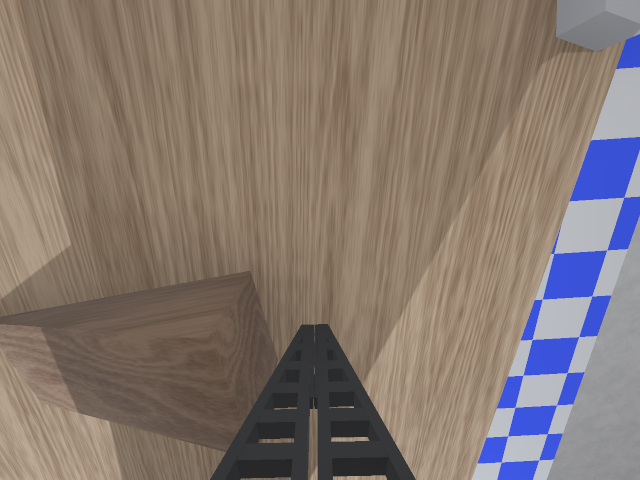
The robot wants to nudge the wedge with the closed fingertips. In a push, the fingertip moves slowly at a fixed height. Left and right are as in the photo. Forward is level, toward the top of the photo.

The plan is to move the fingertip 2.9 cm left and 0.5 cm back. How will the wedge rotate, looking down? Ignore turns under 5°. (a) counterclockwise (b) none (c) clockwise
b

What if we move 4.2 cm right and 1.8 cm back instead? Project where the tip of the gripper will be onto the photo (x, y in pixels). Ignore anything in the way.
[415, 365]

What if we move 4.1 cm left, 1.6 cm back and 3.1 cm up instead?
[170, 450]
